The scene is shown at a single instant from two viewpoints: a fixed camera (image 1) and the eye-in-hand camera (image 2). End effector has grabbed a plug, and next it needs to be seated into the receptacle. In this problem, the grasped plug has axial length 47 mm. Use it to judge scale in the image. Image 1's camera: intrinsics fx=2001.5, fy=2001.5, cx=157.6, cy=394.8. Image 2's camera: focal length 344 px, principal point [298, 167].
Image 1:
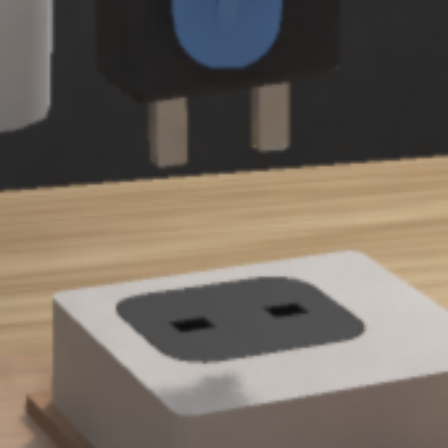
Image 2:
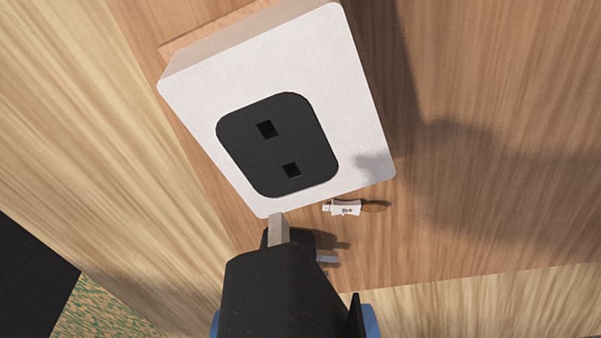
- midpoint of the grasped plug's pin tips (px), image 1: [219, 155]
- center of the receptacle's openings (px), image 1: [239, 317]
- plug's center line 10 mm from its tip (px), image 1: [219, 107]
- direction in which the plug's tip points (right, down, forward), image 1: [0.02, 0.90, 0.43]
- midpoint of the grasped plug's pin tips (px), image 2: [292, 237]
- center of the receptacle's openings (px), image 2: [280, 151]
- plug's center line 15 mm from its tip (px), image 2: [293, 281]
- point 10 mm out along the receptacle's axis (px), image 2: [280, 168]
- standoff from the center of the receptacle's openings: 37 mm
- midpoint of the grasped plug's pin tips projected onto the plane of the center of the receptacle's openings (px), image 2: [290, 163]
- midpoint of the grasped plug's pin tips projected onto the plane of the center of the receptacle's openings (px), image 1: [211, 324]

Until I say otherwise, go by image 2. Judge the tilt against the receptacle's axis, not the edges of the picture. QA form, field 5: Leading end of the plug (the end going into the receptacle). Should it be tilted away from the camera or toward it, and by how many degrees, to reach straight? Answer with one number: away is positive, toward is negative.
3°

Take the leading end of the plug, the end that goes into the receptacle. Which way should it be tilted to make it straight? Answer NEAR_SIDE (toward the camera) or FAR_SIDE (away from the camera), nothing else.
FAR_SIDE

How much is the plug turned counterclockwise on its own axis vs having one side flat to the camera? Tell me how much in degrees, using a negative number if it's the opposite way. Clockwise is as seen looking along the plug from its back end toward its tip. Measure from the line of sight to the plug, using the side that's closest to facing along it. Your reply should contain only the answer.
+20

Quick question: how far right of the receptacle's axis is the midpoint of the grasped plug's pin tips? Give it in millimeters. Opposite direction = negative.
+4

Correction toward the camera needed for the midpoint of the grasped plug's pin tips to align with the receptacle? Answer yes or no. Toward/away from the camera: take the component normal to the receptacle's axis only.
yes

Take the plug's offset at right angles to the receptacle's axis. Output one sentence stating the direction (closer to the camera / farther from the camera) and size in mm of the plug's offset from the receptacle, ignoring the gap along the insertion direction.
The plug is 6 mm farther from the camera.

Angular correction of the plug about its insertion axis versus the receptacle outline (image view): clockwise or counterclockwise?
counterclockwise

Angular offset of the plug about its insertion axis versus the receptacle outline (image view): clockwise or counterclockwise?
clockwise

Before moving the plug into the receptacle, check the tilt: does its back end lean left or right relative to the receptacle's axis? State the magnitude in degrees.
0 deg

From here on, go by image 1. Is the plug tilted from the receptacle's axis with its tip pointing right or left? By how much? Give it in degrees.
3 deg right
